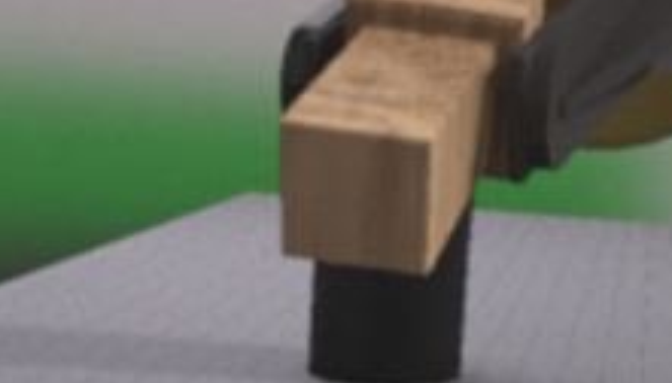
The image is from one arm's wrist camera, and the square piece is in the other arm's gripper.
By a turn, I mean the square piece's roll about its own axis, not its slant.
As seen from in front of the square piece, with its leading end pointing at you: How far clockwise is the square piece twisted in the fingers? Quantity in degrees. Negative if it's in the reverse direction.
4.7
